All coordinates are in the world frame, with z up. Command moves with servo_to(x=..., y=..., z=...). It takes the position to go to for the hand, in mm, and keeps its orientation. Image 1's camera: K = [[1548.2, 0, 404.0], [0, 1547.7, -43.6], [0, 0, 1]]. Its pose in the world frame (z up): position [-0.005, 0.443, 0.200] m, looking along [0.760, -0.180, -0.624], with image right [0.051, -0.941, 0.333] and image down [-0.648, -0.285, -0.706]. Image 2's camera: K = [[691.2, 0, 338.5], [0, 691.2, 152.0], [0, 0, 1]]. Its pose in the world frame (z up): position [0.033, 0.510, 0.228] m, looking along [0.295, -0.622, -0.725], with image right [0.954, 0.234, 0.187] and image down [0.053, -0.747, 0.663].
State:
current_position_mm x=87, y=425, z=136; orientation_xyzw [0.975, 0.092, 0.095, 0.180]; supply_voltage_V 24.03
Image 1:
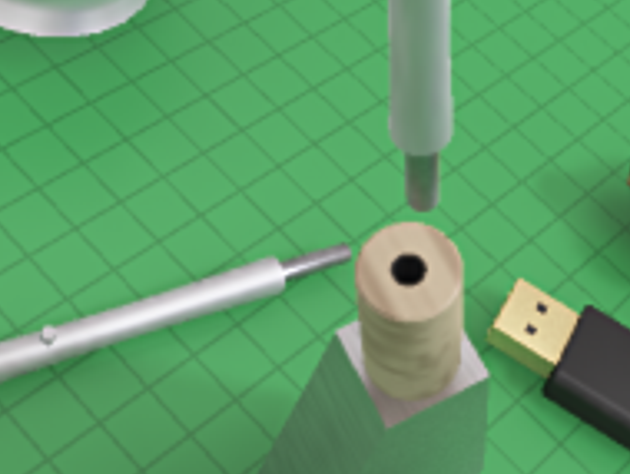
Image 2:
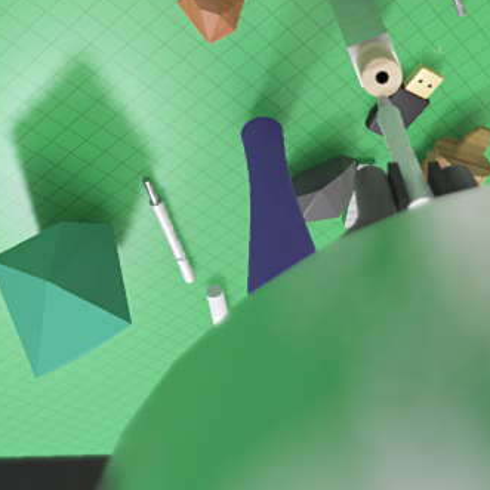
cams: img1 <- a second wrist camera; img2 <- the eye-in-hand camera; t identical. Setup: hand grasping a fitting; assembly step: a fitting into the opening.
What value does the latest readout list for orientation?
[0.975, 0.092, 0.095, 0.180]

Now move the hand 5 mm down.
servo_to(x=87, y=425, z=131)

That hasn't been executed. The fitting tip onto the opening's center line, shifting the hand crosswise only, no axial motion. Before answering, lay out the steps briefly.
Now at x=87, y=425, z=136
Move by x=2, y=2, z=0
x: 87 + 2 = 89
y: 425 + 2 = 427
z: 136 + 0 = 136
So: servo_to(x=89, y=427, z=136)
